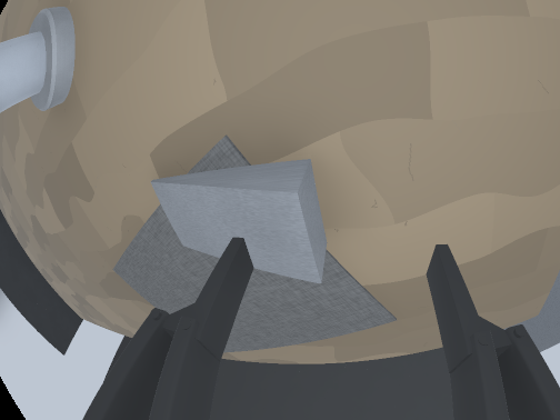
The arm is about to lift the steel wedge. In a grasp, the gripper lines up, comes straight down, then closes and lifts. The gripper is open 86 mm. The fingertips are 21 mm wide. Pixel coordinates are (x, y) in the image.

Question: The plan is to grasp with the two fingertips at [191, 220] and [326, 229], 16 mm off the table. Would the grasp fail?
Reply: Yes
